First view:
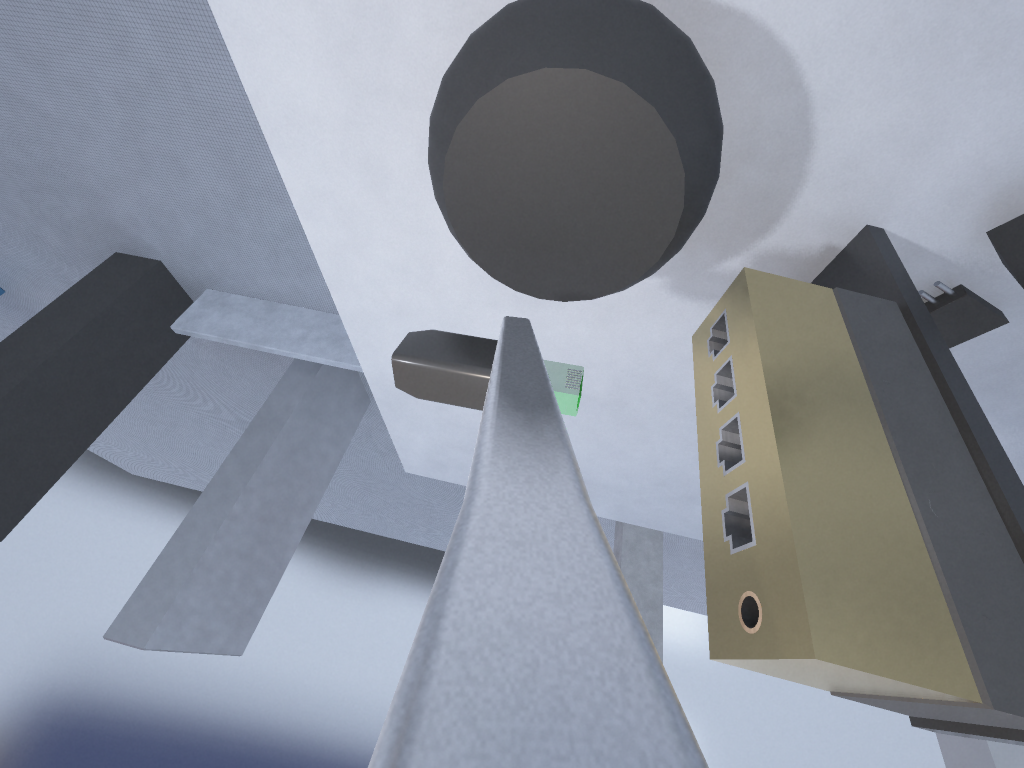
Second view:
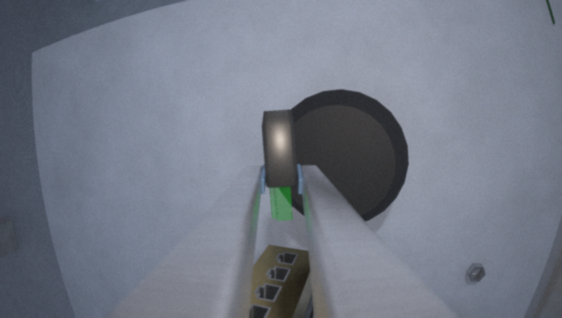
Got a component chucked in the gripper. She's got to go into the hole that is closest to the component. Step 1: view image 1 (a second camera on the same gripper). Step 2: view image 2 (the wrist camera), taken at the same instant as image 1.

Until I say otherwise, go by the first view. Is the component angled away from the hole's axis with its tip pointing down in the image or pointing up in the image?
Up
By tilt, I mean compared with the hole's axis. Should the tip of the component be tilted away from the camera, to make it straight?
Yes
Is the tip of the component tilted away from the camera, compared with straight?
No
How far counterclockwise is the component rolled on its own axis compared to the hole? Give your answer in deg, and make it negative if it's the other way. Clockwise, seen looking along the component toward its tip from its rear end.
15
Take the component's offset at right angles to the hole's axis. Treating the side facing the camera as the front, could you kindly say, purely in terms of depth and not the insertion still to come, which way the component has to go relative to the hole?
Toward the back
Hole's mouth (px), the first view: [731, 443]
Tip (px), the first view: [580, 391]
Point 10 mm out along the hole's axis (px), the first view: [693, 434]
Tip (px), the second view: [284, 216]
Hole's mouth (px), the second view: [269, 292]
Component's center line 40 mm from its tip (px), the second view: [278, 124]
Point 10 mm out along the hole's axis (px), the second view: [269, 275]
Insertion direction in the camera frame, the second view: [-0.05, 0.98, 0.19]
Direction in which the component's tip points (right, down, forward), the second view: [0.07, 0.98, 0.16]
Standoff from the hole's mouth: 41.0 mm
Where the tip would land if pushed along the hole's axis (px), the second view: [280, 294]
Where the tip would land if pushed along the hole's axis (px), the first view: [744, 433]
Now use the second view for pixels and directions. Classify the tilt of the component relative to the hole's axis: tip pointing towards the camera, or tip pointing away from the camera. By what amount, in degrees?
Towards, 1°
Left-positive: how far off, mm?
-5.4 mm
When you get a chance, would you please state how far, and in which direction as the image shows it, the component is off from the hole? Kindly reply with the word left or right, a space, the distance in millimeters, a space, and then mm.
right 5.4 mm
